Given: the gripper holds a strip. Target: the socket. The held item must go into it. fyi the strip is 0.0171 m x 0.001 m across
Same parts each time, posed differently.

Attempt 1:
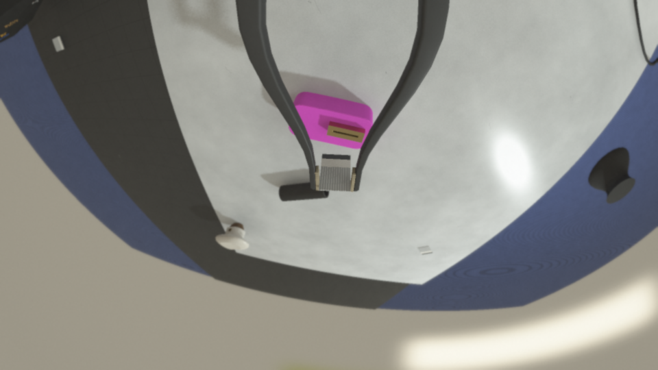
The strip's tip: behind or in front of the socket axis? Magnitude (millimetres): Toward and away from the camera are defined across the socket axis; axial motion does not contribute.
In front, 4 mm
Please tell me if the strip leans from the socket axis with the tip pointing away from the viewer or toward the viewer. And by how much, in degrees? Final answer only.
0°
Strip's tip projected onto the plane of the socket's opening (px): (340, 129)

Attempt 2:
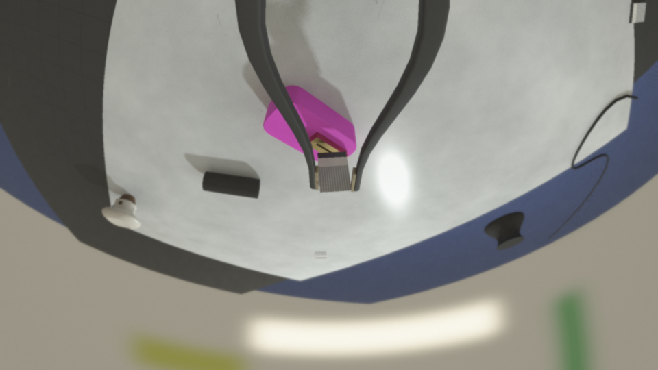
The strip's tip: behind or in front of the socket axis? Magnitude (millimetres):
In front, 2 mm
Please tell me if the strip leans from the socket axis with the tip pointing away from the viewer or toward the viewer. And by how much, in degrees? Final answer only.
Toward, 4°
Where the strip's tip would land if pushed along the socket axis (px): (331, 148)

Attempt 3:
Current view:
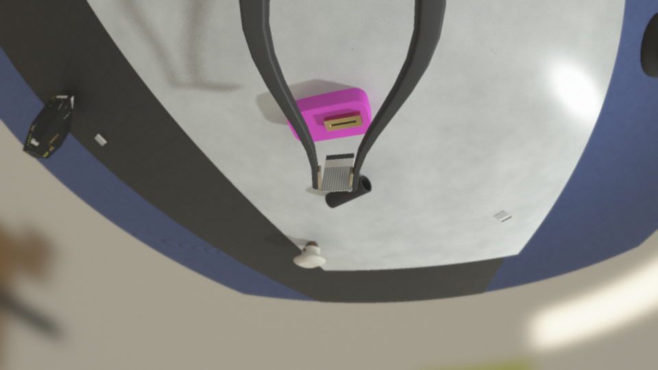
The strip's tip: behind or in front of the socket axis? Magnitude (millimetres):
Behind, 2 mm
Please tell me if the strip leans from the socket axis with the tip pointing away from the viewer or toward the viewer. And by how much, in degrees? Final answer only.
0°
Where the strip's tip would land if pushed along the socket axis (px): (343, 125)

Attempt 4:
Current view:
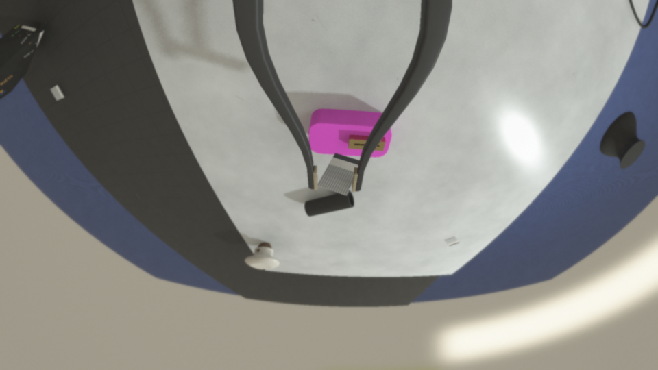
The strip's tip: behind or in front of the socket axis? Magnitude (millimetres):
In front, 11 mm
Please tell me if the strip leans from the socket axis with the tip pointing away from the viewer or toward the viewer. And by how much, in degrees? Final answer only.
Away, 3°
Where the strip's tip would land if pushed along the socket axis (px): (348, 133)

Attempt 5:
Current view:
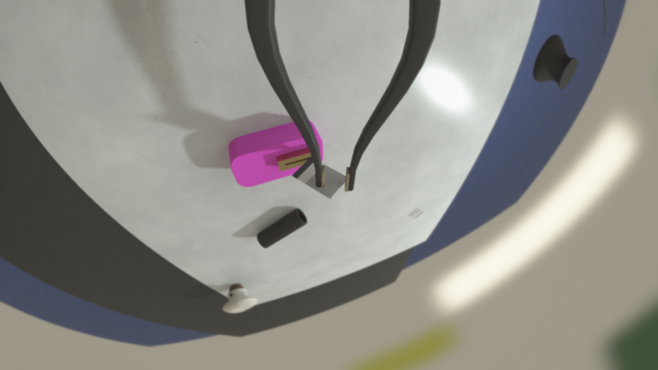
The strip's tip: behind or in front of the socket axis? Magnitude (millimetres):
In front, 3 mm
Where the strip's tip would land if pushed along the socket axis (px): (298, 158)

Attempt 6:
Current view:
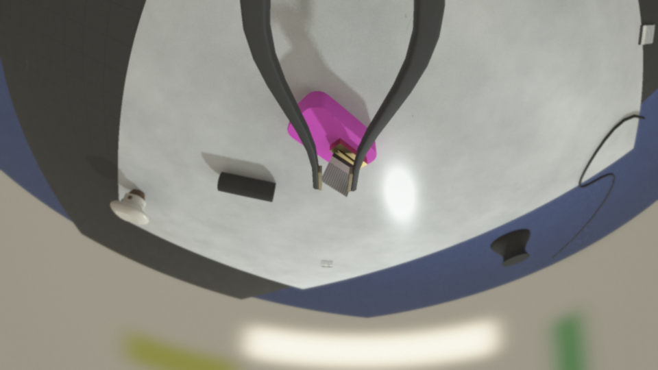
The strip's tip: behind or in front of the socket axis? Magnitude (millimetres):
0 mm
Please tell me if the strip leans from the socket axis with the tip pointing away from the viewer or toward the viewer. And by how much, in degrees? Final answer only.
Away, 11°
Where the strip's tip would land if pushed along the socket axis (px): (345, 157)

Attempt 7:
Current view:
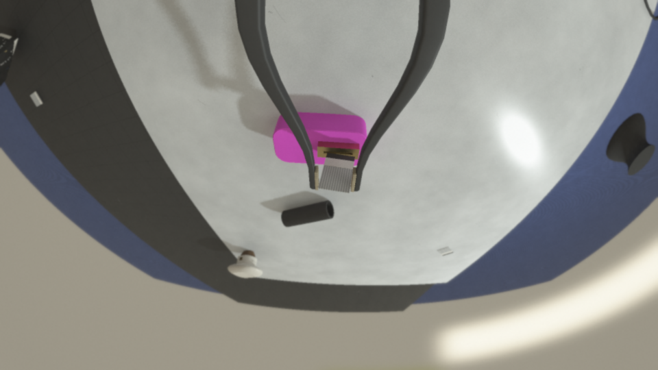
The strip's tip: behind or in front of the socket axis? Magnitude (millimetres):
0 mm
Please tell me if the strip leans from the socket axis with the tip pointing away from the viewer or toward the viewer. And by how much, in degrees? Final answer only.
Toward, 1°
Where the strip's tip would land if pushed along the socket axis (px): (341, 153)

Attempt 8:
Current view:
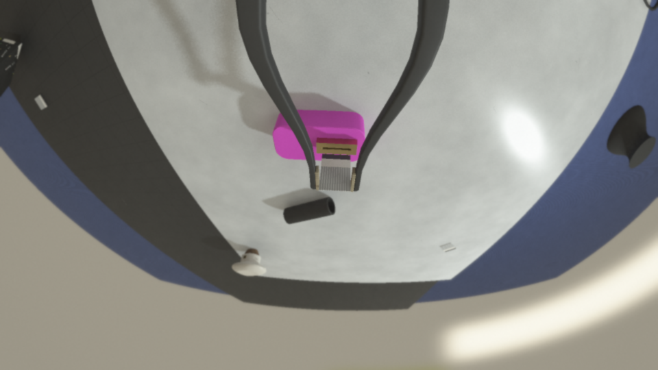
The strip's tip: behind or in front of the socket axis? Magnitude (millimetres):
0 mm
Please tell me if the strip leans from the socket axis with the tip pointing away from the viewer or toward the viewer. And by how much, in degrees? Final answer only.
0°
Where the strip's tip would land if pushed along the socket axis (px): (336, 149)
